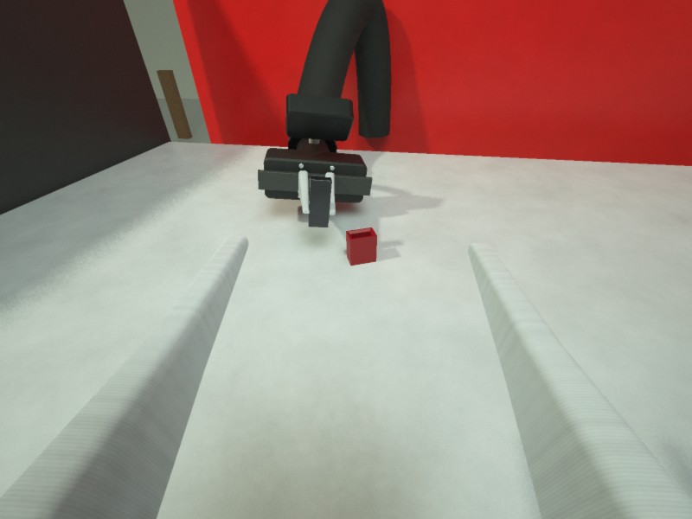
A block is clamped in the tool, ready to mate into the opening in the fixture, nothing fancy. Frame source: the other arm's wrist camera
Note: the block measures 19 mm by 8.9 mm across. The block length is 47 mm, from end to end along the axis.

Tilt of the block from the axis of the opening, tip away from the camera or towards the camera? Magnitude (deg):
Towards, 2°

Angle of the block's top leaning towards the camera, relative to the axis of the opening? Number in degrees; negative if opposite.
-2

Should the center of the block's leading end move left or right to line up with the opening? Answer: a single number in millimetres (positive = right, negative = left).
41.9

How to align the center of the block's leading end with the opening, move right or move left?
Right

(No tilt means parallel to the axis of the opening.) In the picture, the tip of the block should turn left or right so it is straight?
right

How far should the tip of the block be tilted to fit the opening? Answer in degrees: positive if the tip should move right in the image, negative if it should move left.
+8°

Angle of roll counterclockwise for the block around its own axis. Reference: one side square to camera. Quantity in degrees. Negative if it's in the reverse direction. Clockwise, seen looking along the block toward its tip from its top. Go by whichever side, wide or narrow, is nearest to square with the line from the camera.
4

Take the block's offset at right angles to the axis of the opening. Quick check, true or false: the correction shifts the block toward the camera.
True

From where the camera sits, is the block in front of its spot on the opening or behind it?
behind
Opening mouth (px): (361, 233)
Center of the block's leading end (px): (318, 225)
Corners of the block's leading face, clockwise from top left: (308, 222), (327, 223), (328, 227), (308, 227)
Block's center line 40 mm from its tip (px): (320, 186)
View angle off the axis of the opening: 59°
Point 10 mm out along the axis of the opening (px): (361, 224)
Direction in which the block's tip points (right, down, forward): [-0.11, 0.83, 0.55]
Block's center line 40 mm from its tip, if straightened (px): (314, 186)
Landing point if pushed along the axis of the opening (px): (318, 232)
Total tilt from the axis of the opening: 8°
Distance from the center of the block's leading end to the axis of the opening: 42.2 mm
